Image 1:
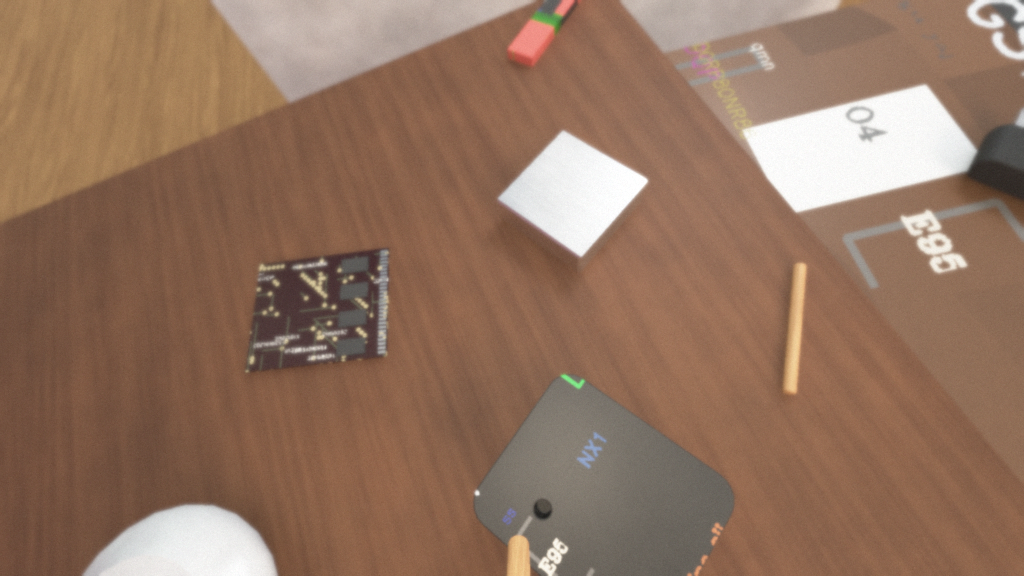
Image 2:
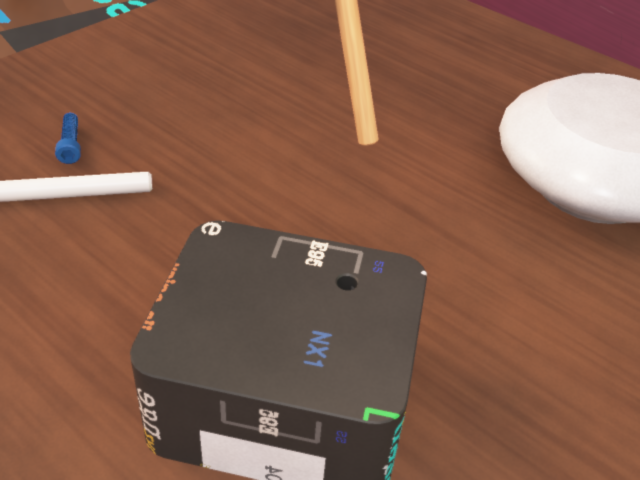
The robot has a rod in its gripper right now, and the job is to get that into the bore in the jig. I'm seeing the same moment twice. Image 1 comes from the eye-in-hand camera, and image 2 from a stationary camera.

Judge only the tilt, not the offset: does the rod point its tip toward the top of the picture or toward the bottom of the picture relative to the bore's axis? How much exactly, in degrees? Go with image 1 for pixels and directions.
Up, 21°

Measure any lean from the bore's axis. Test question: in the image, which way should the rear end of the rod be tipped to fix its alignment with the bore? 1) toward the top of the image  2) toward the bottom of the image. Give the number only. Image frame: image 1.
1

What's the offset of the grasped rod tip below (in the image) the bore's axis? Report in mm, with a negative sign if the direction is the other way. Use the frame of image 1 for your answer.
3.3

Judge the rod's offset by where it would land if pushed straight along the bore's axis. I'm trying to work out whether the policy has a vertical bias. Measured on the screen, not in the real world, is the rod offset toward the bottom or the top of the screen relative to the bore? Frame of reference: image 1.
Bottom

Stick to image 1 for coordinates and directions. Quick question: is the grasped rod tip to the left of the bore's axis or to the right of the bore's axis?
Left

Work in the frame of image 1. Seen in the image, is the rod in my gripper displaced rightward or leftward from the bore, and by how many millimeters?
Leftward, 3.6 mm

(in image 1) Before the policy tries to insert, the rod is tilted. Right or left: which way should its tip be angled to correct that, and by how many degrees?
Right, 5 degrees
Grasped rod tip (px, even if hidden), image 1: (518, 544)
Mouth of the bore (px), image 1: (542, 509)
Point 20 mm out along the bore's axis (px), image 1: (539, 516)
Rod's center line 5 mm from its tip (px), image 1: (518, 557)
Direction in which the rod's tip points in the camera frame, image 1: [0.02, 0.01, 1.00]
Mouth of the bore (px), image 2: (347, 281)
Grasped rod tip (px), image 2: (368, 142)
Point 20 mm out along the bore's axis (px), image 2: (353, 226)
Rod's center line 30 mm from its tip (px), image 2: (348, 14)
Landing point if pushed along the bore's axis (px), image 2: (353, 270)
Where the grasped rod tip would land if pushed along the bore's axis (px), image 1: (531, 521)
